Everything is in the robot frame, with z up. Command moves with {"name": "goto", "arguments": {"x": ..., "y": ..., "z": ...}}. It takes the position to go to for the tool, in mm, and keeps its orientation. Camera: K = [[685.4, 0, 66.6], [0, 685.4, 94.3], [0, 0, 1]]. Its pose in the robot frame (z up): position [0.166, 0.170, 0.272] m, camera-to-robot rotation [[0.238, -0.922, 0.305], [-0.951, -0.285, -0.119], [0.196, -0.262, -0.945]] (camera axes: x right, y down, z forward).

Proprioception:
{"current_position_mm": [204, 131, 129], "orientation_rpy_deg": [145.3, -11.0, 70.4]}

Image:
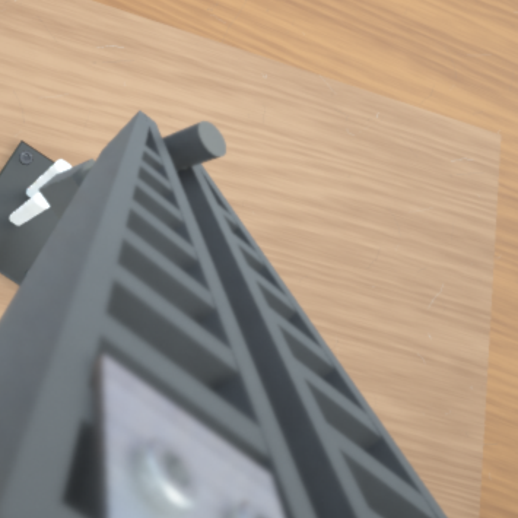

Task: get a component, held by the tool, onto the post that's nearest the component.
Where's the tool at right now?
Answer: [204, 131, 129]
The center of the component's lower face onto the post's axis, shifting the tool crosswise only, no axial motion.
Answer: {"name": "goto", "arguments": {"x": 205, "y": 132, "z": 129}}
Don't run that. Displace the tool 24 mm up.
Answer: {"name": "goto", "arguments": {"x": 204, "y": 131, "z": 153}}
